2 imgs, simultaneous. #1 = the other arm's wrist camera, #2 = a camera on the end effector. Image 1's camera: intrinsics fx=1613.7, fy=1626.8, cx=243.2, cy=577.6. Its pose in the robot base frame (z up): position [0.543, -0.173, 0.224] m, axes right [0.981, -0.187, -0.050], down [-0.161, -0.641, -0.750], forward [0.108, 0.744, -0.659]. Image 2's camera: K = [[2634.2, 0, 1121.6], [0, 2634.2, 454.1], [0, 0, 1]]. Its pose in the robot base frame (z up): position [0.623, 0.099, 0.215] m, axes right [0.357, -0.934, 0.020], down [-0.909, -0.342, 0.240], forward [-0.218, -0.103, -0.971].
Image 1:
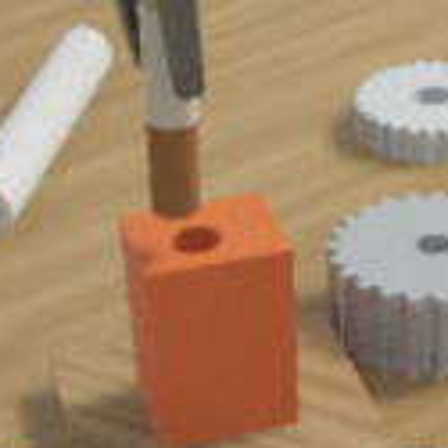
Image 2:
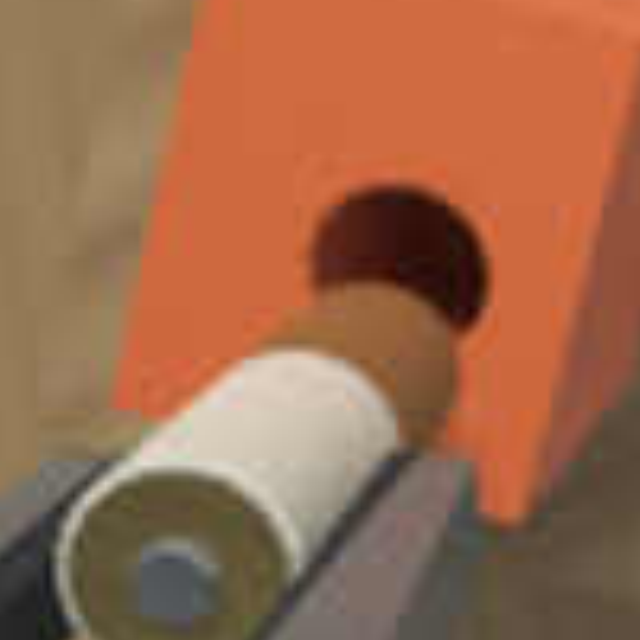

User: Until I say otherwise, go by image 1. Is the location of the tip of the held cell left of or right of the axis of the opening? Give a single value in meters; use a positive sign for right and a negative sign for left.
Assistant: -0.0033
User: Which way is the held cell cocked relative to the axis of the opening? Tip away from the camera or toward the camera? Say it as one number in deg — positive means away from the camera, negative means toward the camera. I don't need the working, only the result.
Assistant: +3
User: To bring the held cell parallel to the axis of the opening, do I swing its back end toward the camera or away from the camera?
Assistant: away
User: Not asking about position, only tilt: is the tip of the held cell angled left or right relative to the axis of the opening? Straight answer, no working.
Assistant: left
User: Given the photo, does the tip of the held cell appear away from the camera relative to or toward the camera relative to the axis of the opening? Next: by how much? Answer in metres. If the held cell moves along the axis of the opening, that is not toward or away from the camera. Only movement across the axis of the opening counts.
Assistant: 0.0023 m toward
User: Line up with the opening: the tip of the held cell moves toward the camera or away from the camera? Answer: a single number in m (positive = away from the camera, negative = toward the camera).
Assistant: +0.0023
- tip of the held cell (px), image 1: (175, 207)
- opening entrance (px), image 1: (194, 239)
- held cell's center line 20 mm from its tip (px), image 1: (171, 118)
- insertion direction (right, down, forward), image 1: [0.05, 0.75, 0.66]
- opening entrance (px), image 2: (397, 277)
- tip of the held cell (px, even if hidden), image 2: (373, 369)
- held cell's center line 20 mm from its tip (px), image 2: (300, 447)
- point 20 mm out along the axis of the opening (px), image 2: (307, 341)
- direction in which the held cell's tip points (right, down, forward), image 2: [-0.08, -0.23, 0.97]
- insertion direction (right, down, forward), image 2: [-0.02, -0.24, 0.97]
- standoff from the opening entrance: 0.0088 m
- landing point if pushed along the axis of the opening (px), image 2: (409, 340)
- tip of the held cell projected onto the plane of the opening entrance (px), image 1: (179, 245)
